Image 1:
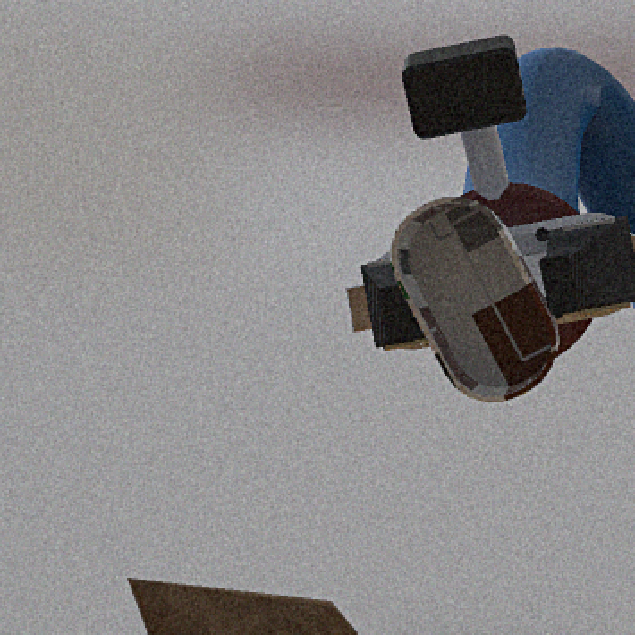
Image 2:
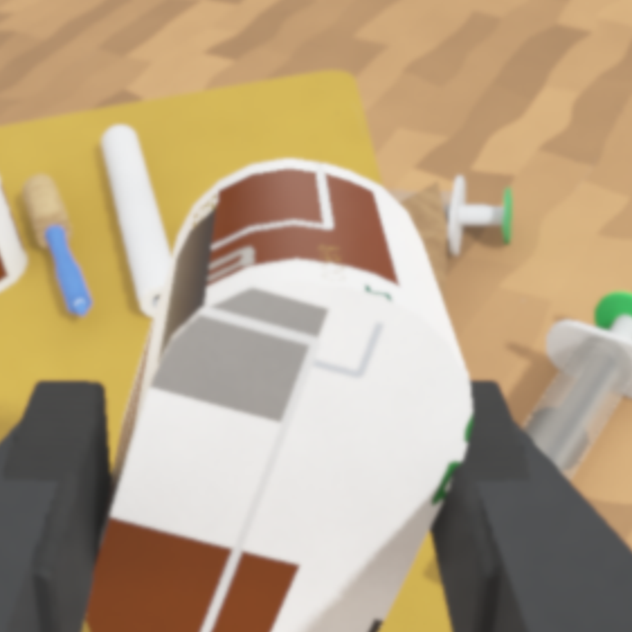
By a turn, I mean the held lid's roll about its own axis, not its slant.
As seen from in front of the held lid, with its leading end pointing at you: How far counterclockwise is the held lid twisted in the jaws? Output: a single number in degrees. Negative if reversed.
17
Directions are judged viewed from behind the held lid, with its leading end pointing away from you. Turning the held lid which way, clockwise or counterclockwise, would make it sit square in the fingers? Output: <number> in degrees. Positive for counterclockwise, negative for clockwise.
17
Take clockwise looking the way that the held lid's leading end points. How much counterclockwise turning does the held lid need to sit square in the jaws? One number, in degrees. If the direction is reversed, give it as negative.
17
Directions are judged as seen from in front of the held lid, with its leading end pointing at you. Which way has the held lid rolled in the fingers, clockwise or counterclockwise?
counterclockwise
